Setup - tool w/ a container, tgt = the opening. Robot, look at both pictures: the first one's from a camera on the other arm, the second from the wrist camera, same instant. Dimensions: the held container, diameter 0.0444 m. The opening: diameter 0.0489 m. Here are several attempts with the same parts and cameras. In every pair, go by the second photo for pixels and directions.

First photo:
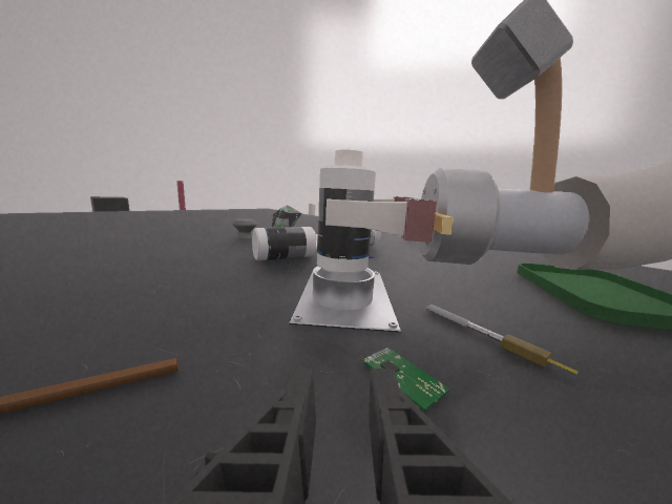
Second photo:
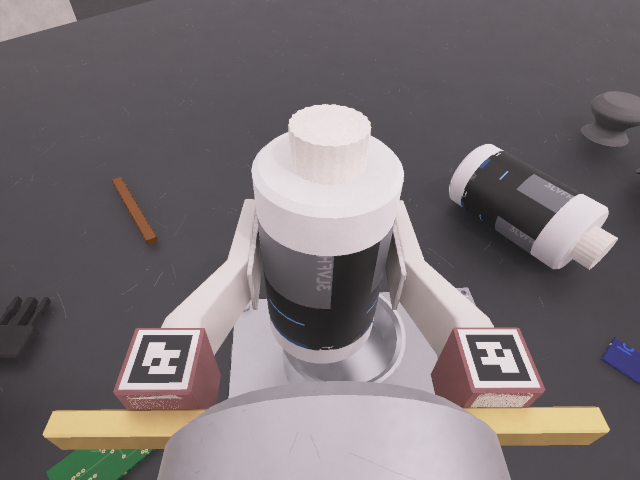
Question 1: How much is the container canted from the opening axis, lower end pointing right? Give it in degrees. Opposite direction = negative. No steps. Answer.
0.0
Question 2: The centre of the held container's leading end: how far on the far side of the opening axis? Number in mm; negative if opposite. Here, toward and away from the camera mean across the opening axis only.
0.0

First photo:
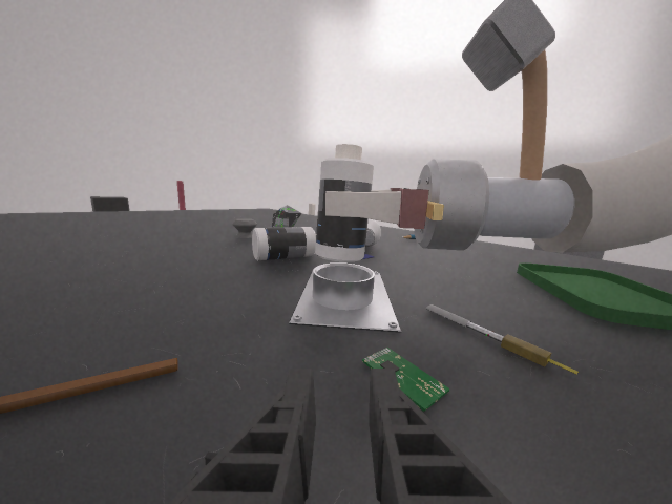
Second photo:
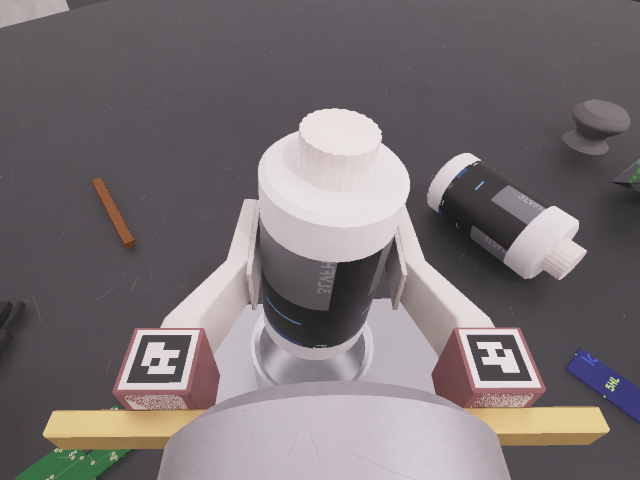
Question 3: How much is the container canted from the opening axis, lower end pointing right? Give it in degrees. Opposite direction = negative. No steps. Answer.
-2.5
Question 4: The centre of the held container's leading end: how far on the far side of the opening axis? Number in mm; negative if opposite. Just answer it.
+5.0

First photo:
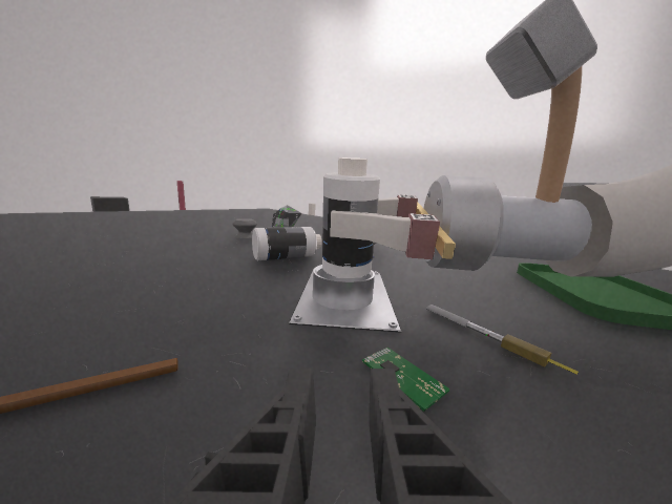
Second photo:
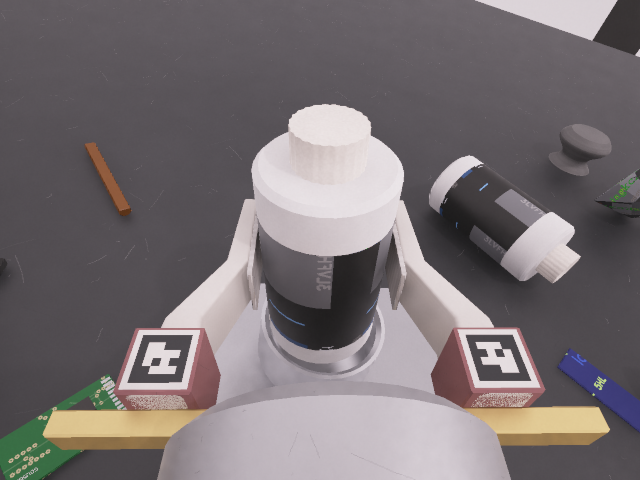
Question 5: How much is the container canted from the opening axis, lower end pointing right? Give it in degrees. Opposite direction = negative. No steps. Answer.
+8.1
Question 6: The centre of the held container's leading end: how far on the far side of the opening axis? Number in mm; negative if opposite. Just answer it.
-2.8

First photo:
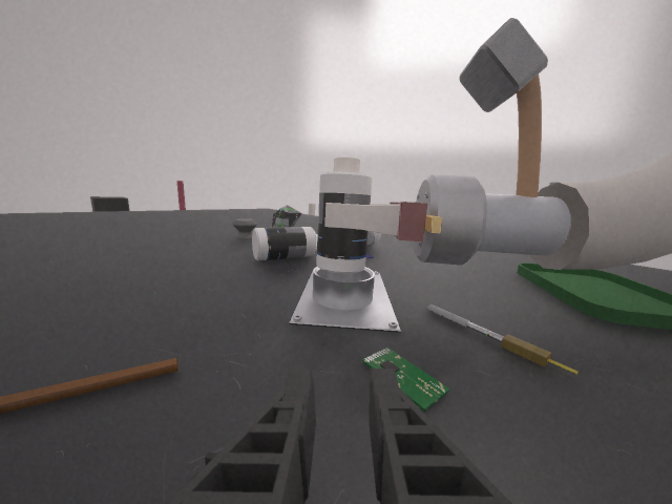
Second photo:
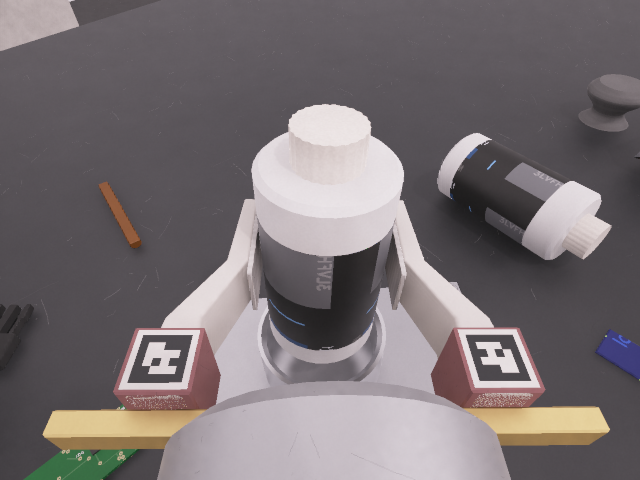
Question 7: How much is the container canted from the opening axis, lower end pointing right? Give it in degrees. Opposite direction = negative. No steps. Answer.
-2.4
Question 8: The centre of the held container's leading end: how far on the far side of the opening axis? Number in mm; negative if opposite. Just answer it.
+3.3

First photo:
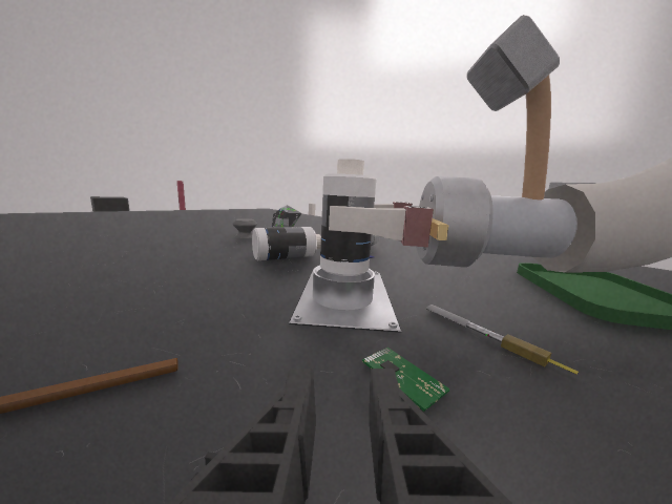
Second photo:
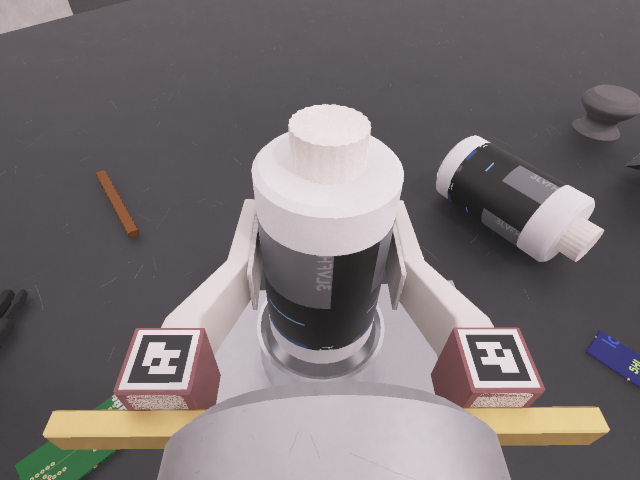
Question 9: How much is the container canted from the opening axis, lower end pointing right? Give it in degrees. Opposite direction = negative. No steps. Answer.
0.0
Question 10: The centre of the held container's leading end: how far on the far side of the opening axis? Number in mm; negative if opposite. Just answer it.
0.0

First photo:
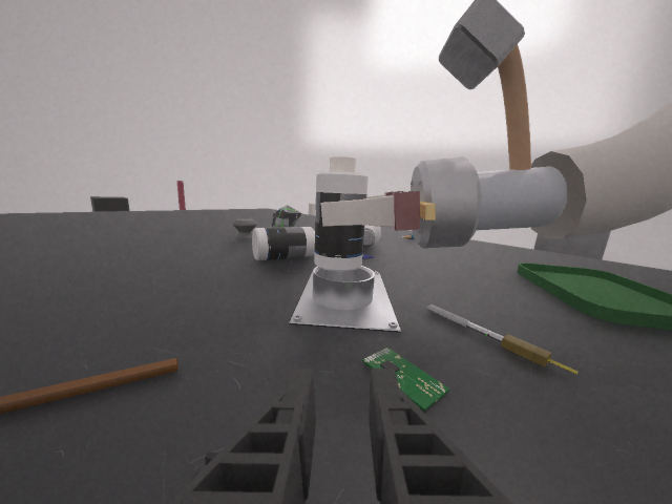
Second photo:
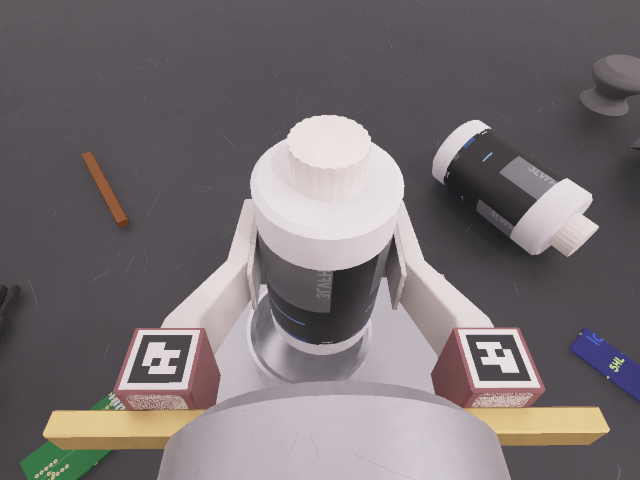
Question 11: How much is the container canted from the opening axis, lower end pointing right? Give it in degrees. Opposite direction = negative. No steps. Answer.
+0.4
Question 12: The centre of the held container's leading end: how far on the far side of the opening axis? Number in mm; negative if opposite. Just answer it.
+6.5
